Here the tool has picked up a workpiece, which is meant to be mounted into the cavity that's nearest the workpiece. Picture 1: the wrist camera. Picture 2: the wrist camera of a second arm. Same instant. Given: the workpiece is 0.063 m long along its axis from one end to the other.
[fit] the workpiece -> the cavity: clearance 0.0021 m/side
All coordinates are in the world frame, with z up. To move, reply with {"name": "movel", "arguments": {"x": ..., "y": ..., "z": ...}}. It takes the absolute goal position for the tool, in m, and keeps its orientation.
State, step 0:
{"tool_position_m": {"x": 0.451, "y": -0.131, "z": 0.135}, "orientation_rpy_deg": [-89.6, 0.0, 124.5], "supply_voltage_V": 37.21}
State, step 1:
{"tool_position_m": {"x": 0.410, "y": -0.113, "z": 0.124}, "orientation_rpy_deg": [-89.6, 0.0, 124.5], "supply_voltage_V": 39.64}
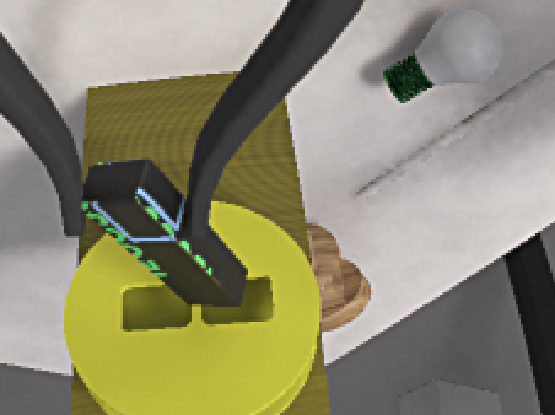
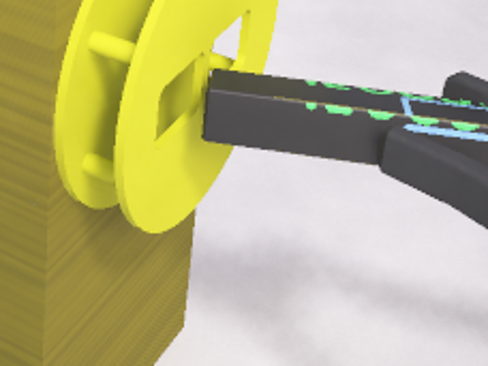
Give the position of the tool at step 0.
{"x": 0.451, "y": -0.131, "z": 0.135}
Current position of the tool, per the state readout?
{"x": 0.410, "y": -0.113, "z": 0.124}
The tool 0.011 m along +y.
{"name": "movel", "arguments": {"x": 0.410, "y": -0.102, "z": 0.124}}
